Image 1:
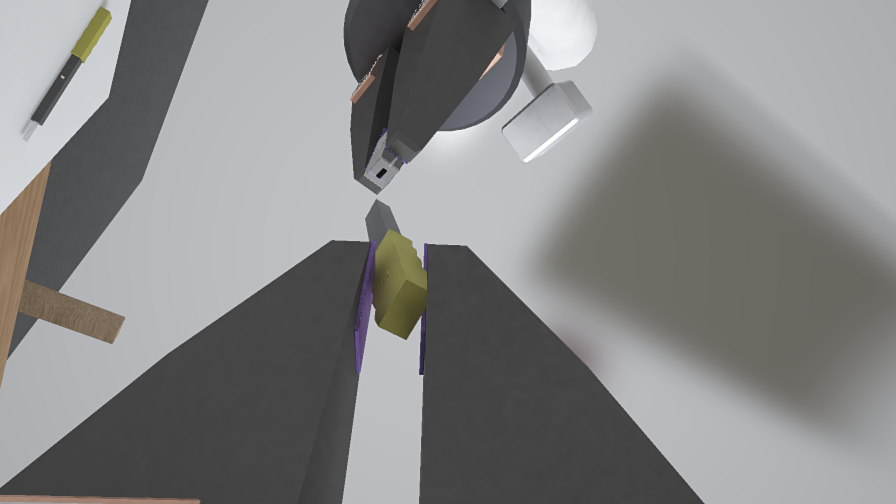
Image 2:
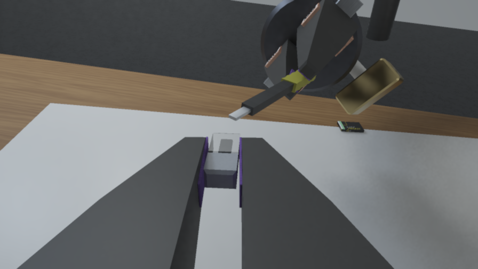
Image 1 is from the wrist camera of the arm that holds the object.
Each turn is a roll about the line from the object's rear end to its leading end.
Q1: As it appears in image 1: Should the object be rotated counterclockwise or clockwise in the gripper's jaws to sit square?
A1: Counterclockwise
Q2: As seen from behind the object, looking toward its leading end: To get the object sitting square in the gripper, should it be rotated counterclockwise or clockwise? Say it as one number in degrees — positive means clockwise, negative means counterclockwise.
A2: -29
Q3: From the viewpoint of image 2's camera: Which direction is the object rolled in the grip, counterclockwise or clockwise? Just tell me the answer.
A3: Counterclockwise
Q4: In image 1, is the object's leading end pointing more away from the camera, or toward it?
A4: Away
